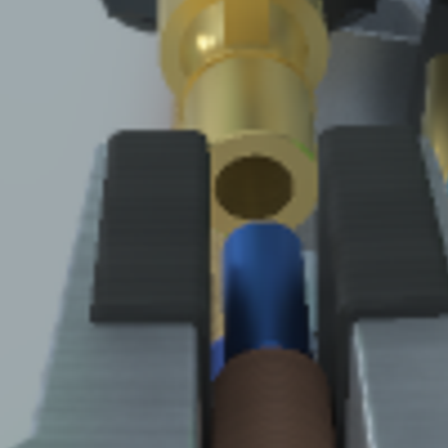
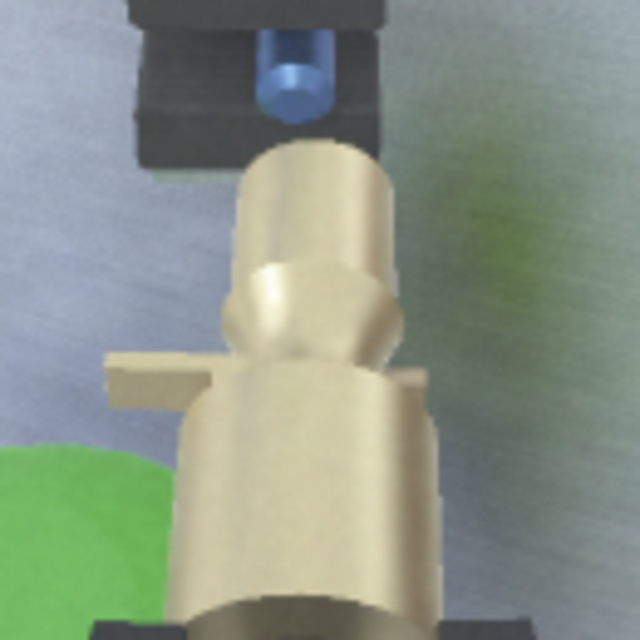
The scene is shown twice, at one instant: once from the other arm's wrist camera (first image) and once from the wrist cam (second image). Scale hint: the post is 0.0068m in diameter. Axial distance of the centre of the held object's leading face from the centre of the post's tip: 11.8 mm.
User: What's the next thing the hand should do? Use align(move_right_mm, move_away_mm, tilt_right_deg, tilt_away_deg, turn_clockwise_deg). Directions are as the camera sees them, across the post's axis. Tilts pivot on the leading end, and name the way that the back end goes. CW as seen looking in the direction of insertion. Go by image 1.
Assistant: align(0.4, -1.7, 1, 2, 0)
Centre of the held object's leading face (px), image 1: [254, 188]
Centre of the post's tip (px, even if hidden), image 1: [262, 244]
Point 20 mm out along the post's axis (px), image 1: [255, 128]
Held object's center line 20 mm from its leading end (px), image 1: [245, 81]
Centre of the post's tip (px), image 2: [295, 105]
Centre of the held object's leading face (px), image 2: [315, 197]
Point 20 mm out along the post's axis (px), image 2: [294, 273]
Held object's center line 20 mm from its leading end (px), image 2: [310, 383]
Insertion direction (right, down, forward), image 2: [-0.02, -0.55, 0.83]
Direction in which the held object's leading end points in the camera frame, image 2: [0.00, -0.54, 0.84]
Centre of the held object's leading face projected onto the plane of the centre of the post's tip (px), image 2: [314, 102]
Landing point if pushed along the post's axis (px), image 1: [257, 260]
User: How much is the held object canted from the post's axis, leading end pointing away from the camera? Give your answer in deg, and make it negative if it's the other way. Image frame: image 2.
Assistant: 1
